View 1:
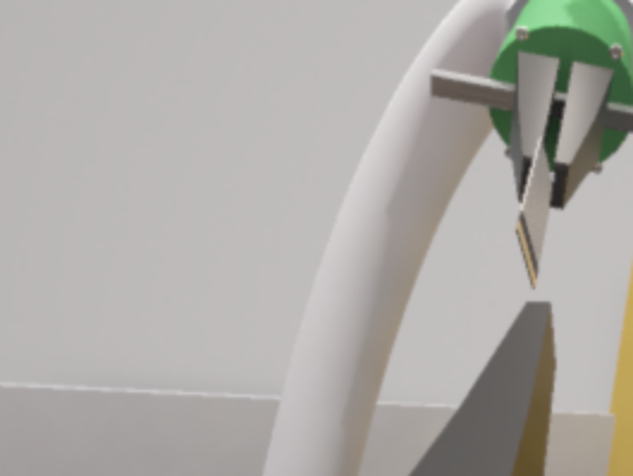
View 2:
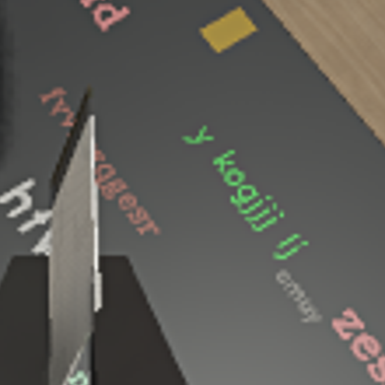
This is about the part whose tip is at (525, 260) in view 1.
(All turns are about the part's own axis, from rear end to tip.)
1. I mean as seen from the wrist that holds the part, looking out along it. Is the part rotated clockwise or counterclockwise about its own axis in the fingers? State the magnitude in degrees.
19.7° clockwise
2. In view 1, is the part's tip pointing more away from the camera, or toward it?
toward
